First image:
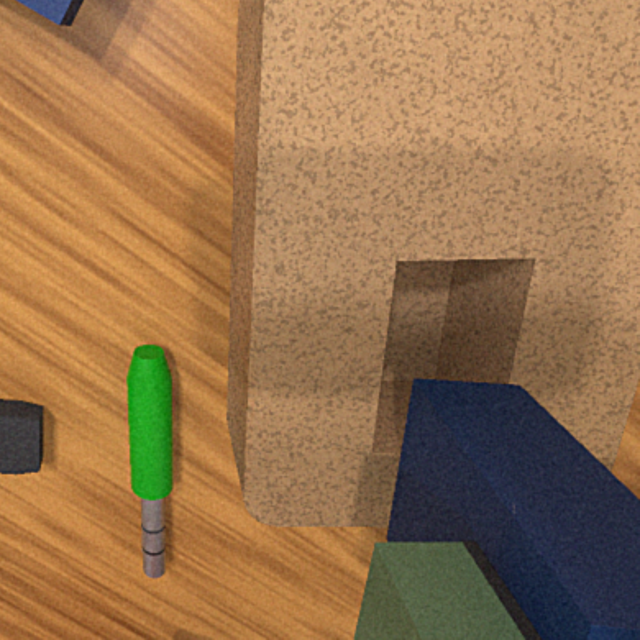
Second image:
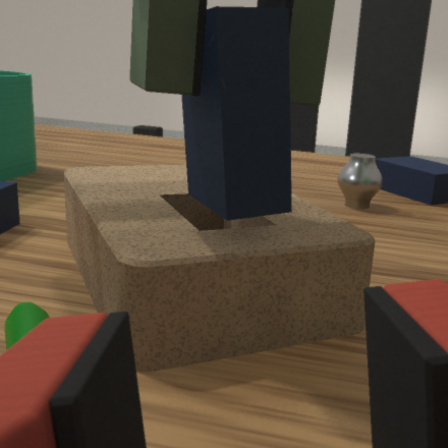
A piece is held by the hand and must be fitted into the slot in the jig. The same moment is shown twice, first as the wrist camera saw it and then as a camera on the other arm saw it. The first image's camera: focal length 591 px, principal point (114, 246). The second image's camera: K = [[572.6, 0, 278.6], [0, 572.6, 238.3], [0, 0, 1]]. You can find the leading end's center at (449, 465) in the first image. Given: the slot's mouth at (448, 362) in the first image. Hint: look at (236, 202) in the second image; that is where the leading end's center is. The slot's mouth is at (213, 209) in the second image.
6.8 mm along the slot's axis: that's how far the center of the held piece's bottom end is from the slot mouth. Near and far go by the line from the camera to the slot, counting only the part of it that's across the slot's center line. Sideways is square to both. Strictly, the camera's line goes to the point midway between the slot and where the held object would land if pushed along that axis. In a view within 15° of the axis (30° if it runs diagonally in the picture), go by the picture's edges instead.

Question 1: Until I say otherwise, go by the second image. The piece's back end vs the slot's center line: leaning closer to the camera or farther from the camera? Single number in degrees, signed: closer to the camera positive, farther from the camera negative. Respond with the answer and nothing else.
-2

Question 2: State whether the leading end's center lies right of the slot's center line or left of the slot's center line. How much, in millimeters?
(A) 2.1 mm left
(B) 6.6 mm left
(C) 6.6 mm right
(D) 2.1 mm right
C

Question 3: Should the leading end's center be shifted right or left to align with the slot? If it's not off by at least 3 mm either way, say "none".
left

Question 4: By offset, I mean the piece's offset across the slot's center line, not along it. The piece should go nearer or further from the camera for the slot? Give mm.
Further, 17.2 mm.

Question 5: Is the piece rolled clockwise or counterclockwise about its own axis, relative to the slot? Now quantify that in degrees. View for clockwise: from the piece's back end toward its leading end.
2 degrees clockwise
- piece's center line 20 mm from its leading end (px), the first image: (502, 547)
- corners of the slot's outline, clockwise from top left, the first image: (396, 260), (535, 258), (494, 452), (371, 452)
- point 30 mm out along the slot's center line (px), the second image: (217, 112)
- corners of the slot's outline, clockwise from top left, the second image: (158, 194), (225, 191), (277, 225), (199, 231)
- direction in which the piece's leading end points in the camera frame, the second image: [0.02, 0.96, 0.29]
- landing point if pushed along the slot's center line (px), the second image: (235, 225)
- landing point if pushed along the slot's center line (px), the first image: (432, 442)

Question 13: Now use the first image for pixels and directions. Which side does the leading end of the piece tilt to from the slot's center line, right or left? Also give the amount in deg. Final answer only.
1 degree right
